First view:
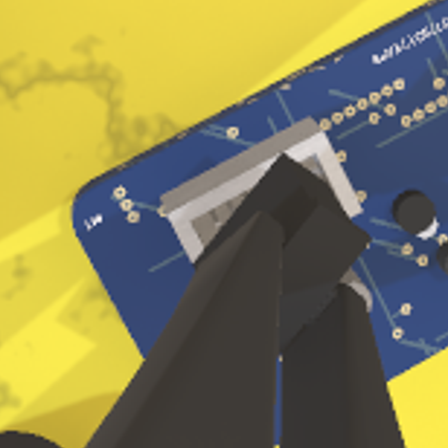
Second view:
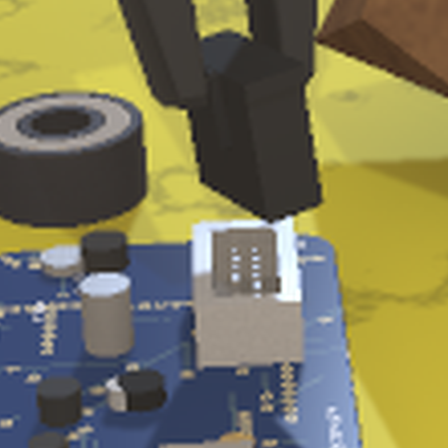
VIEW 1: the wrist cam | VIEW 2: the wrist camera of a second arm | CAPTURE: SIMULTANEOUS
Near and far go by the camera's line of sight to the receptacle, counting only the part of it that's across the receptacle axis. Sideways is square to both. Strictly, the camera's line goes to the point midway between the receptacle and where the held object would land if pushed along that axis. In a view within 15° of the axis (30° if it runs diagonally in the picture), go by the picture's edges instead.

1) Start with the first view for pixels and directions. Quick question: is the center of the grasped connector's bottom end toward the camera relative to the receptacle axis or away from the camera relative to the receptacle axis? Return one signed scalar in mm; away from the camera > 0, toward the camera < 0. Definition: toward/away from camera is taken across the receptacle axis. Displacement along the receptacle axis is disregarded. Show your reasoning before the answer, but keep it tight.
The first view: leading end at [259, 221], receptacle at [266, 212]
The second view: leading end at [261, 195], receptacle at [245, 260]
Let g be the gap along the axis, d the offset away from the first view's camera, and s the offset to the right in the first view
s ≈ -1.3 mm
In the first view it looks 0.5 mm out along the axis: 0.36 g + 0.93 d + 0.01 s = 0.5
In the second view it looks 7.7 mm out along the axis: 0.9 g - 0.04 d - 0.44 s = 7.7
Solving: g = 7.8 mm, d = -2.5 mm
Final answer: -2.5
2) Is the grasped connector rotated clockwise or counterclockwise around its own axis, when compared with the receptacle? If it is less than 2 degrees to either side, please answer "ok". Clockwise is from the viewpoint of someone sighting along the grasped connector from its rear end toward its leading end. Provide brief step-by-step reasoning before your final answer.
Across its leading end, its midline runs from [215, 277] to [304, 166]
Matched to the receptacle, that would run from [195, 255] to [323, 188]
So it's rolled about 26° counterclockwise
Final answer: Counterclockwise
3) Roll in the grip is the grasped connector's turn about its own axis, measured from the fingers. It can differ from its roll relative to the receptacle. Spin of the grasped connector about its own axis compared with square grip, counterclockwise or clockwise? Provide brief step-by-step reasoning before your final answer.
Across its leading end, its midline runs from [215, 277] to [304, 166]
Square in the fingers, that would run from [210, 273] to [309, 170]
So it's rolled about 6° counterclockwise
Final answer: Counterclockwise
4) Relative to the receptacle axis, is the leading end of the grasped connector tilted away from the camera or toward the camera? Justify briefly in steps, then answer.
If it were straight, the grasped connector would be seen about 21° from end-on
It's seen about 28° from end-on
Its rear end leans 28 - 21 = 7° away from the camera, so its leading end points toward the camera
Final answer: Toward
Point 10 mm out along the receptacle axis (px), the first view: [282, 237]
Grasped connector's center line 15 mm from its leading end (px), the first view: [286, 277]
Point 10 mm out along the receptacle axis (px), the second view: [241, 185]
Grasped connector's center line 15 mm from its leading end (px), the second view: [240, 78]
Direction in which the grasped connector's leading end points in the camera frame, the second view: [0.19, 0.86, 0.47]
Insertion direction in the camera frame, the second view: [0.08, 0.86, 0.51]
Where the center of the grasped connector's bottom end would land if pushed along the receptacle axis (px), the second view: [264, 254]
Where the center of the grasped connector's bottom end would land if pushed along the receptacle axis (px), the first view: [248, 203]
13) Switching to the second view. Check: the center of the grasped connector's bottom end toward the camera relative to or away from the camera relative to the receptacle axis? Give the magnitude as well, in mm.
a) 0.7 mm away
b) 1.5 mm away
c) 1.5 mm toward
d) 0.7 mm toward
b
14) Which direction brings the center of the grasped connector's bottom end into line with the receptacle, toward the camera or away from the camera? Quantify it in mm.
Toward, 1.5 mm
